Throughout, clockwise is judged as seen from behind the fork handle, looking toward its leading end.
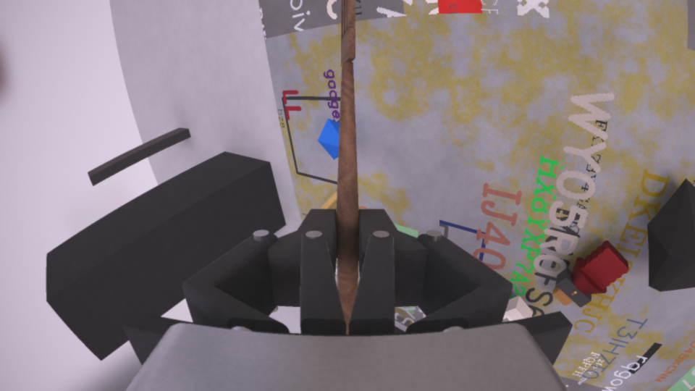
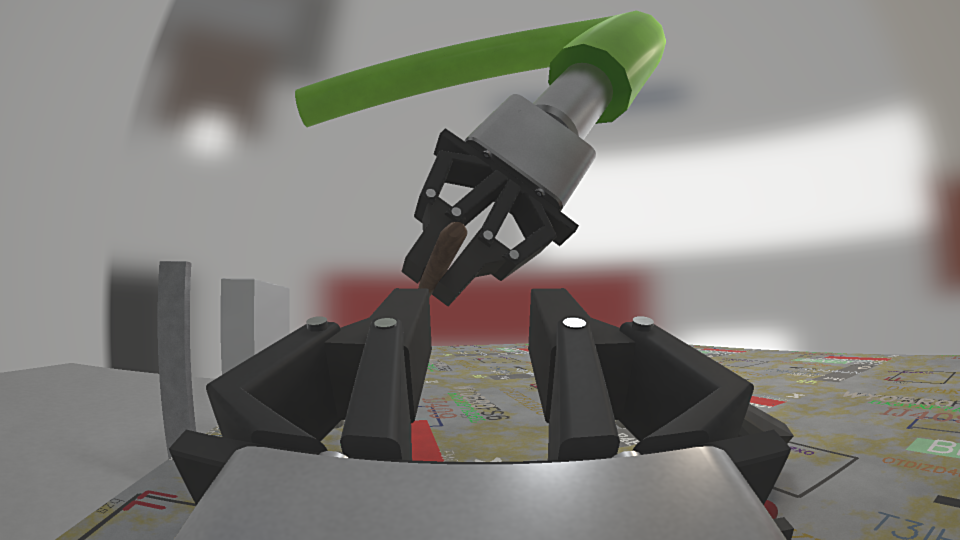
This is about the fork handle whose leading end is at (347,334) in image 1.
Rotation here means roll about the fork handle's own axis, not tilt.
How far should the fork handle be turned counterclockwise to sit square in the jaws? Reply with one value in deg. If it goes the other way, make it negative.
-9
